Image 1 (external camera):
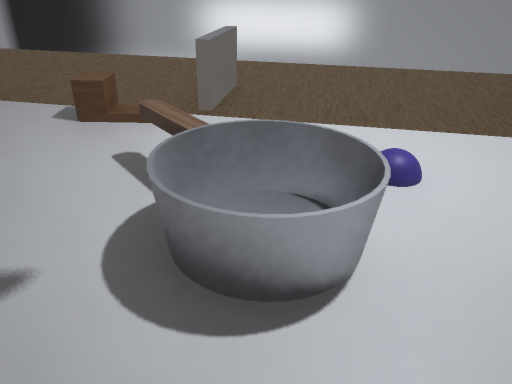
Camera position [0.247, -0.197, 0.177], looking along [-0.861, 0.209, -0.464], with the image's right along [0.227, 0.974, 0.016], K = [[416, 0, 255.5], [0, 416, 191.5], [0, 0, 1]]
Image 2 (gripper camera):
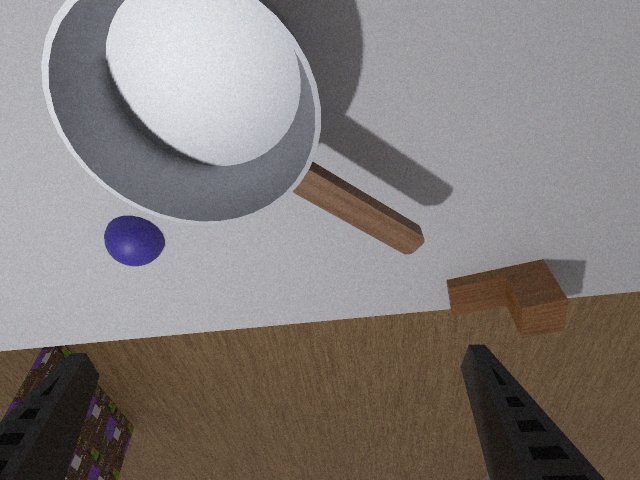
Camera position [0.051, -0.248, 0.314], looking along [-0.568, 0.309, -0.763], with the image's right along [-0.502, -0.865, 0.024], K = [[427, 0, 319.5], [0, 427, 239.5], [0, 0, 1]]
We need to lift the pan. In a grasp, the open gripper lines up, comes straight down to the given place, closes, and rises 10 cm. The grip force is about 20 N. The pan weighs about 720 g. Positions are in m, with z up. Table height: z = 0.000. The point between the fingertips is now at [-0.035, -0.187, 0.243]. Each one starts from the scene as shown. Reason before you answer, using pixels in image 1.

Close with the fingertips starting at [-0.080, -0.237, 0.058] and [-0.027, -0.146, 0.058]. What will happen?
Open fingertips: [109, 141] and [236, 158]
Their height above the table: 0.058 m
Way in: clear.
The fingers overlap it by 0.008 m from their tips.
Width at the pads: 0.005 m
Once gripped, the pads press on it about 10° from head-on.
Weight: about 720 g
Center of mass: [261, 205], 0.075 m horizontally from the middle of where it's gripped
That's more twist than the pads can resist.
Answer: It swings in the fingers, since they grip too far from its center of mass.

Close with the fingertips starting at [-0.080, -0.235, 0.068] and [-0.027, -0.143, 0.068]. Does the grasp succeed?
Open fingertips: [110, 128] and [239, 144]
Their height above the table: 0.068 m
Way in: clear.
Between the pads: nothing. They close 0.003 m short of it.
Answer: No.
